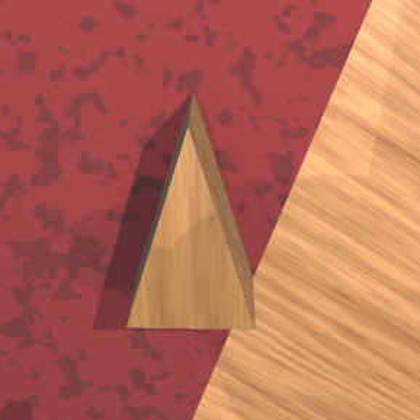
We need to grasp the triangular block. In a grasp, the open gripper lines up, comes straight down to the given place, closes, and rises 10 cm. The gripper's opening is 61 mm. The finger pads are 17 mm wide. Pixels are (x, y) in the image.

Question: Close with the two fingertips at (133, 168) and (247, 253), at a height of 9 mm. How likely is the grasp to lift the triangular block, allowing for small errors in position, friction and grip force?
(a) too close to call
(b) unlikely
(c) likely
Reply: b
